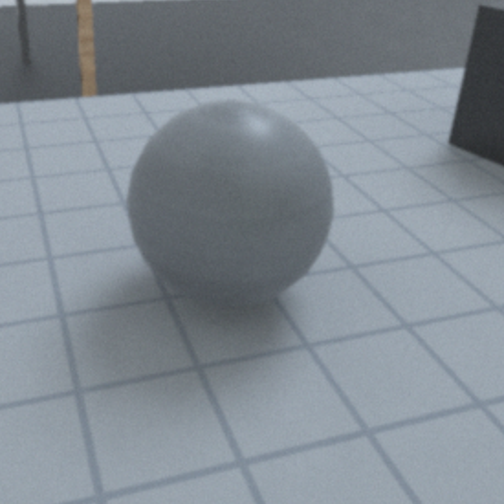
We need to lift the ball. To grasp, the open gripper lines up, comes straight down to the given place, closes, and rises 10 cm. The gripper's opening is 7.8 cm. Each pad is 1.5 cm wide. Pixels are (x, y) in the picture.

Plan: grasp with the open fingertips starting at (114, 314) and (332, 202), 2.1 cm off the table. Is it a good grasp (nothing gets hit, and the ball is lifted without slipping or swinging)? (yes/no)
yes
